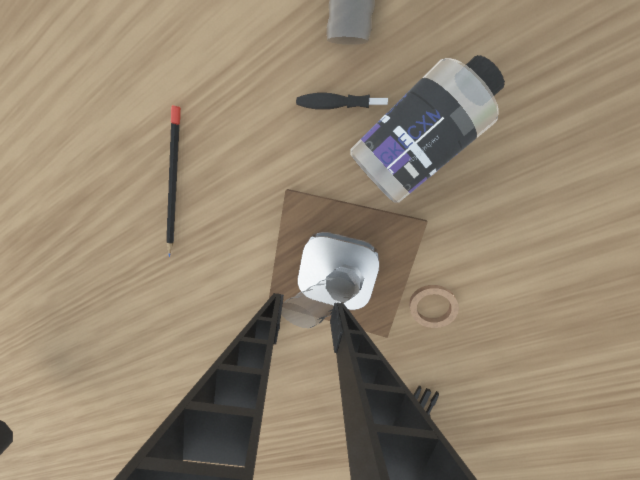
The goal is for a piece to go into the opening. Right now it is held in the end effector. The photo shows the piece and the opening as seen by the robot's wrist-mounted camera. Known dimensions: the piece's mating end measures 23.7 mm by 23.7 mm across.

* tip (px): (348, 280)
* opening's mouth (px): (347, 280)
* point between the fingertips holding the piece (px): (307, 307)
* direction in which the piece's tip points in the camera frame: [0.58, -0.18, 0.80]
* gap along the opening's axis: 5 mm
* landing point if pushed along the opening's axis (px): (349, 277)
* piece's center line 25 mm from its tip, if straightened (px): (345, 296)

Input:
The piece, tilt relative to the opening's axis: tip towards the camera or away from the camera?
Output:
away

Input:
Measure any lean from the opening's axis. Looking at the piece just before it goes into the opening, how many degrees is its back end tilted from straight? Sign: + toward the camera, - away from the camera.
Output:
+2°

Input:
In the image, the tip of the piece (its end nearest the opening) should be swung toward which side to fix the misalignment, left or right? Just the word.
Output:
left

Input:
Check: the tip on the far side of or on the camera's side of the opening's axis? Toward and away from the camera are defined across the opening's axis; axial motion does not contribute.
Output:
camera's side
